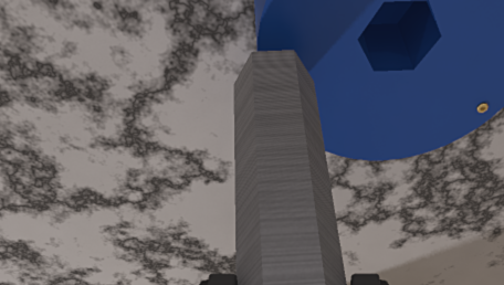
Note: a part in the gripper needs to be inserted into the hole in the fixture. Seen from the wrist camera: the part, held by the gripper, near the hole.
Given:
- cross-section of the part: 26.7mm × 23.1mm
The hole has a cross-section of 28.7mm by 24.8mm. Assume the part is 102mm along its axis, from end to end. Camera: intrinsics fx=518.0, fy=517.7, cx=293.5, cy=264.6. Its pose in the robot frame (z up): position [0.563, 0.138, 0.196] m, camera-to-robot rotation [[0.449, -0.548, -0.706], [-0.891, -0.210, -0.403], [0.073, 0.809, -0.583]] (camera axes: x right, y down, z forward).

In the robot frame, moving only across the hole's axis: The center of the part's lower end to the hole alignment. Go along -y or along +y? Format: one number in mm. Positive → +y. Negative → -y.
-35.0
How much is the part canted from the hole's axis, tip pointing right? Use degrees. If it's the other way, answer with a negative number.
0
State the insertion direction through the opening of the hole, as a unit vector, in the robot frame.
[0.00, 0.00, -1.00]
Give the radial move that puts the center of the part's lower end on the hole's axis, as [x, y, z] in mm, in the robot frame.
[26.3, -35.0, 0.0]
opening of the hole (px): x=399, y=37
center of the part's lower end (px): x=273, y=82
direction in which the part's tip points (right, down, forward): [-0.08, -0.81, 0.58]
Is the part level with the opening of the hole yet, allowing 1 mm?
no
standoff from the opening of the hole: 10.8 mm
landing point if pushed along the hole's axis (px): x=272, y=63
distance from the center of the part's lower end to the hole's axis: 43.8 mm
